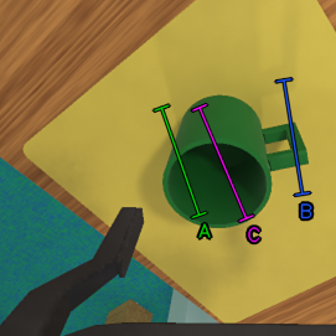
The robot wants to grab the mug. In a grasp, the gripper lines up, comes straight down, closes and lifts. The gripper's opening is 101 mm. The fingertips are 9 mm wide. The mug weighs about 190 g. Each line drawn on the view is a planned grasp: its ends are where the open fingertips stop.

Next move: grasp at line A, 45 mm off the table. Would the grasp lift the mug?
No
